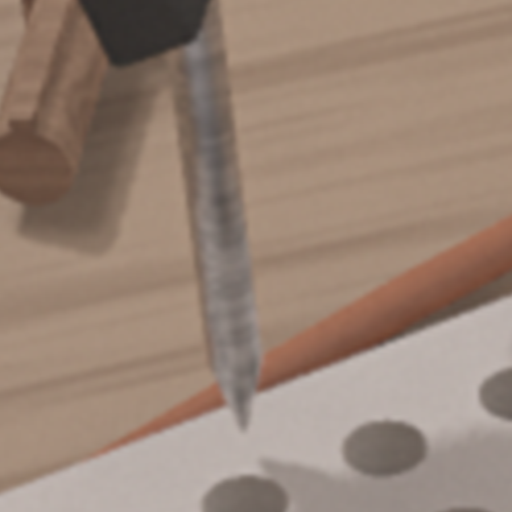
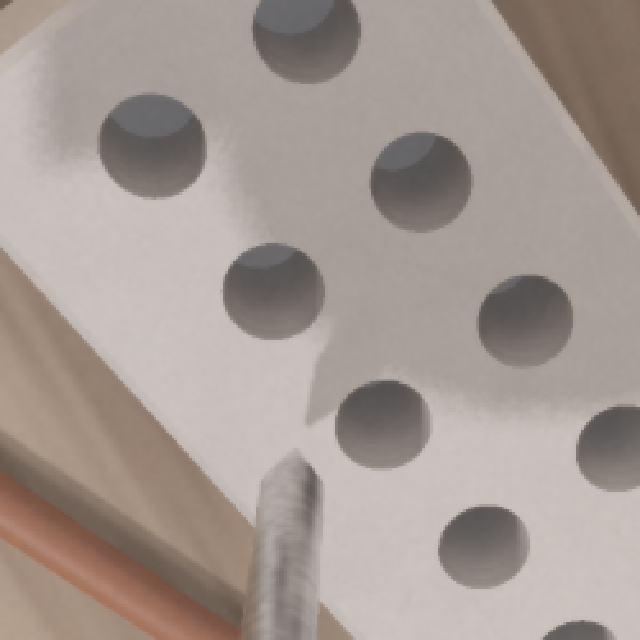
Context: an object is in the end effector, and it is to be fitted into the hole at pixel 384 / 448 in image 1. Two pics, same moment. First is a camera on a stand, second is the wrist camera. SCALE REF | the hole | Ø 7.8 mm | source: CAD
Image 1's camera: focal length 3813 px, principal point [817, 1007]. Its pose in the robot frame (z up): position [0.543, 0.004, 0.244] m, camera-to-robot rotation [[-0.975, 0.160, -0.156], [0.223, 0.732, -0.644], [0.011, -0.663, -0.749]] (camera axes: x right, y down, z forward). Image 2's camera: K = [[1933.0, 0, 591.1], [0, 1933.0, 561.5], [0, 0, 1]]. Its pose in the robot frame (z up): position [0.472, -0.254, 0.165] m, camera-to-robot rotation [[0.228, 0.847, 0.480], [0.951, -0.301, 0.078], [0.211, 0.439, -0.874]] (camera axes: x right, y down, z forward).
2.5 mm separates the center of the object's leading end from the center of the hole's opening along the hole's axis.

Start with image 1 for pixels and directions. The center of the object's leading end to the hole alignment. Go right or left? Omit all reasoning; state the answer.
right

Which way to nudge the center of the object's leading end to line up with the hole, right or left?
right

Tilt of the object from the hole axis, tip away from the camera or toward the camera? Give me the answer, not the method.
toward
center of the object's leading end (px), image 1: [244, 429]
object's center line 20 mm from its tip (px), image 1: [218, 229]
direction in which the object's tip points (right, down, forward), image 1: [0.01, 0.74, 0.67]
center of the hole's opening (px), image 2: [273, 292]
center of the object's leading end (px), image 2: [295, 452]
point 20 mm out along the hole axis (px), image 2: [293, 387]
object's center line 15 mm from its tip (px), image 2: [287, 539]
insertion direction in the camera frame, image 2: [-0.21, -0.44, 0.87]
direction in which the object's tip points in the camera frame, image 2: [-0.10, -0.46, 0.88]
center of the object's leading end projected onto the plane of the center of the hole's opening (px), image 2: [293, 440]
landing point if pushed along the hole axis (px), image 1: [246, 450]
